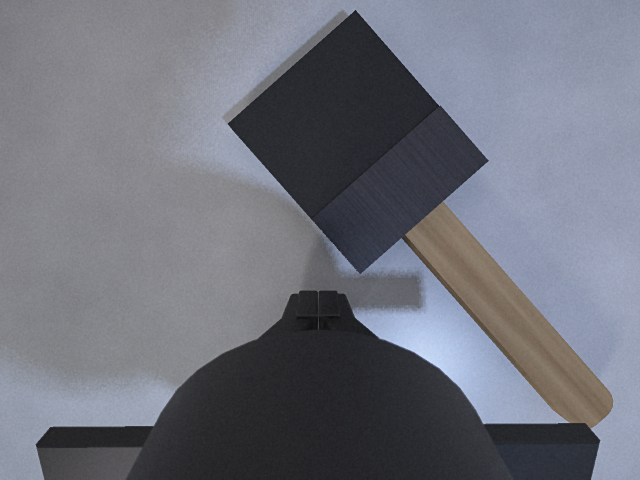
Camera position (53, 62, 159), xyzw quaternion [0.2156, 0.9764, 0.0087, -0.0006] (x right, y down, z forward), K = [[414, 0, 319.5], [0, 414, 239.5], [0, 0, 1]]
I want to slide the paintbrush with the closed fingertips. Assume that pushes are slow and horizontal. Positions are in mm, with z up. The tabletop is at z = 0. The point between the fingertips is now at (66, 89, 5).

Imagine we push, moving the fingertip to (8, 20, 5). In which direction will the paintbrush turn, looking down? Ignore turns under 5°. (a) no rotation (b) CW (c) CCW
b
